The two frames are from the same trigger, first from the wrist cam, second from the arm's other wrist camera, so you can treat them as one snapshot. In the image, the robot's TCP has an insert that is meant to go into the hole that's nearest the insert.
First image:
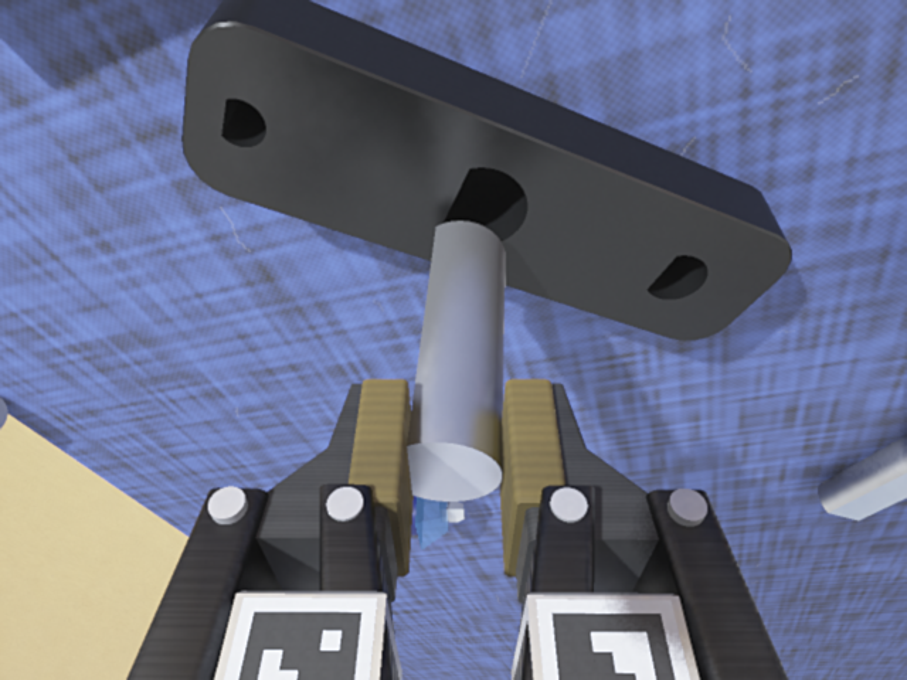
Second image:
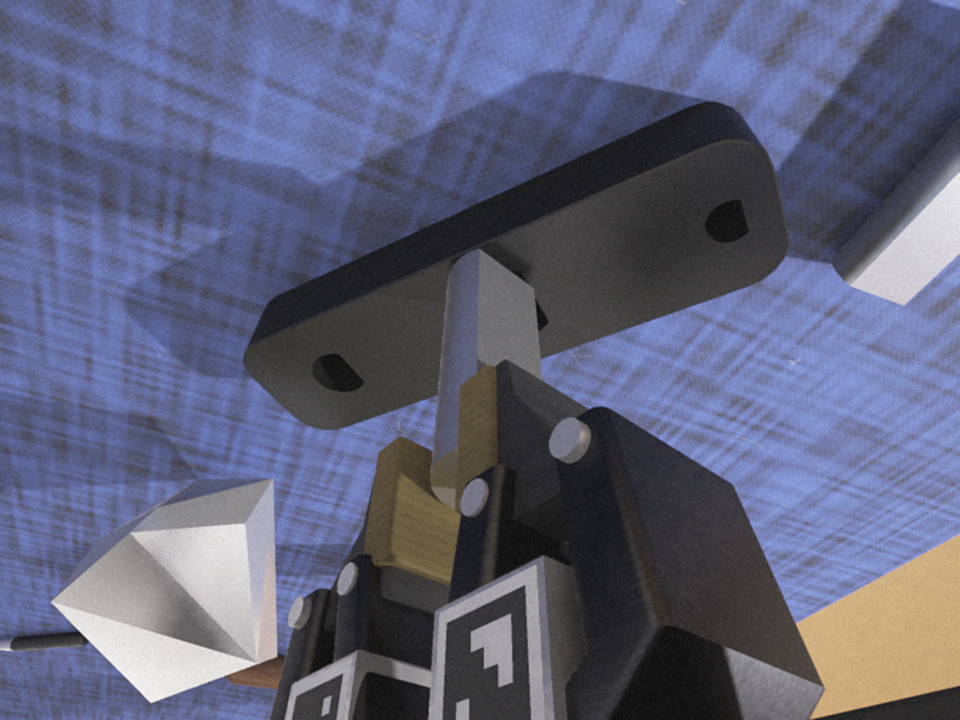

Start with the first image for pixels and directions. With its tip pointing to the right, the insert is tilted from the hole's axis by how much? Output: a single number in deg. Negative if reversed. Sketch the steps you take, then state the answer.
Tip at (461, 256)
50 mm back along its center line: (444, 459)
If it were straight, that would be at (456, 458)
The difference has a component of 12.7 px to the left
At about 6.18 px/mm, that's 12.7 / 6.18 = 2.1 mm
Its back end leans asin(2.1 / 50) = 2° that way, so its tip points to the right
Final answer: 2

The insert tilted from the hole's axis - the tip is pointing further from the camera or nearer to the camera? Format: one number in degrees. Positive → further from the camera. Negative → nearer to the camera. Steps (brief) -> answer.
If it were straight, the insert would be seen about 40° from end-on
It's seen about 41° from end-on
Its back end leans 41 - 40 = 1° further from the camera, so its tip points nearer to the camera
Final answer: -1

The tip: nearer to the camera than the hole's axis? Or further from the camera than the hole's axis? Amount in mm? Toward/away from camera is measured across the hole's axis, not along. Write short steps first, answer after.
The first image: tip at (461, 256), hole at (480, 208)
The second image: tip at (490, 285), hole at (511, 306)
Let g be the gap along the axis, d the offset away from the first image's camera, and s the offset to the right in the first image
s ≈ -3.8 mm
In the first image it looks 9.9 mm out along the axis: 0.59 g + 0.81 d + 0.02 s = 9.9
In the second image it looks -4.6 mm out along the axis: 0.62 g - 0.52 d + 0.59 s = -4.6
Solving: g = 4.1 mm, d = 9.4 mm
Final answer: further, 9.4 mm

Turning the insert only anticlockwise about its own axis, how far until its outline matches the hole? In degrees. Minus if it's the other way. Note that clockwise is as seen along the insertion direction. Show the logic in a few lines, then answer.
Across its tip, its midline runs from (427, 255) to (495, 257)
Matched to the hole, that would run from (429, 245) to (492, 267)
So it's rolled about 22° anticlockwise
Final answer: -22

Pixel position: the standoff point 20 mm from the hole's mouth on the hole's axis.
(480, 273)

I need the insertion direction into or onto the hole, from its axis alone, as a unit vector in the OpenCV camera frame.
[0.03, -0.75, 0.66]

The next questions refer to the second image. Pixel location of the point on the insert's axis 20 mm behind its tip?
(491, 344)

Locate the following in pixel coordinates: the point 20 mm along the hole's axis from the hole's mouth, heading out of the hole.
(512, 366)

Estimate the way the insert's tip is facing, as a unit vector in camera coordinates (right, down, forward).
[0.01, -0.66, 0.75]

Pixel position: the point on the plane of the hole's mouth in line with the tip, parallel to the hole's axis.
(491, 274)

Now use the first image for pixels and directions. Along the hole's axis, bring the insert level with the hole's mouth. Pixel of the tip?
(461, 244)

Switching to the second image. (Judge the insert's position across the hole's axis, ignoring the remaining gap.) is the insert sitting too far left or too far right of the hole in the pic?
too far left

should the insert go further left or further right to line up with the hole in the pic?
further right

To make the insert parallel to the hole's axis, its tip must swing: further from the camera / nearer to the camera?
nearer

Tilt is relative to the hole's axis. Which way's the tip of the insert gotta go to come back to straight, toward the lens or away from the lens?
Toward
